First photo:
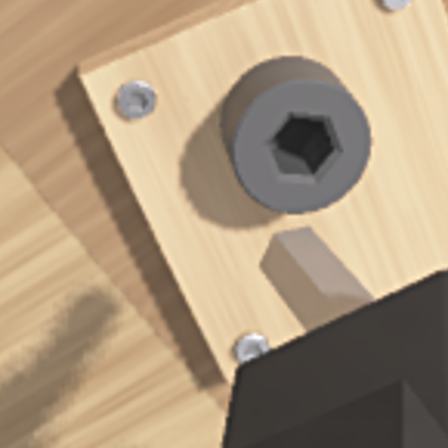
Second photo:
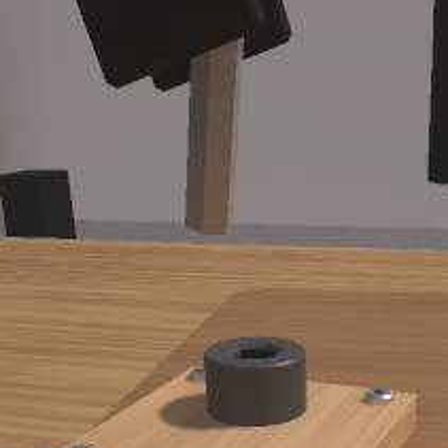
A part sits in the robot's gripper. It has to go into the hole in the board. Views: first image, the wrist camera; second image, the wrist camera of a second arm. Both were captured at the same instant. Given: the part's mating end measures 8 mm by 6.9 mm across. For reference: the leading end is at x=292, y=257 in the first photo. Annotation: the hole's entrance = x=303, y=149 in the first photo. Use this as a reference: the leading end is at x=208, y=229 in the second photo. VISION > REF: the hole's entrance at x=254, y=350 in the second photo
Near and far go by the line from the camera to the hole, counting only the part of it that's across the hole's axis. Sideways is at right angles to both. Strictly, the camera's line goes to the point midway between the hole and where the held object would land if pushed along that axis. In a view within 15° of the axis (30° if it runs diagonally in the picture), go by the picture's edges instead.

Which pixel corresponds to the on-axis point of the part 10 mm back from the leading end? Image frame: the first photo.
x=324, y=297
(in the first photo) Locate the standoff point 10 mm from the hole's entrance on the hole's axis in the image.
x=320, y=180
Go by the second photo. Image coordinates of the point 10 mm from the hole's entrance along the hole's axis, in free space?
x=252, y=292
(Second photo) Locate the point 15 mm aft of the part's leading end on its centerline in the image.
x=213, y=131
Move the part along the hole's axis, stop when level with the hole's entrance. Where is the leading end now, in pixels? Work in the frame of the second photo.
x=215, y=350
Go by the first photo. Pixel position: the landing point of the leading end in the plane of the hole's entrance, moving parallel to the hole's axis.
x=260, y=184
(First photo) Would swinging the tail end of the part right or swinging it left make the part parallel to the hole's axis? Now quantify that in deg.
8° left
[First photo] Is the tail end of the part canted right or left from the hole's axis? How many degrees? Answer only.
8° right
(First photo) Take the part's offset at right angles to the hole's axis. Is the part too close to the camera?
No.
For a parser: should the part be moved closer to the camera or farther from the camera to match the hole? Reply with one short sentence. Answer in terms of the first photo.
It should be moved closer to the camera.
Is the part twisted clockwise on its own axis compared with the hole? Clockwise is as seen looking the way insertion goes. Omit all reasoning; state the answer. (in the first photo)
No
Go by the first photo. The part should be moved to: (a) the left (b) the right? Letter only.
b
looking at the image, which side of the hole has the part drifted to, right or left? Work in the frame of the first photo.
left
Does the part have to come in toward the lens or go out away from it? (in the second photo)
in
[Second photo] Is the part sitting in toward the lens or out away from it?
out
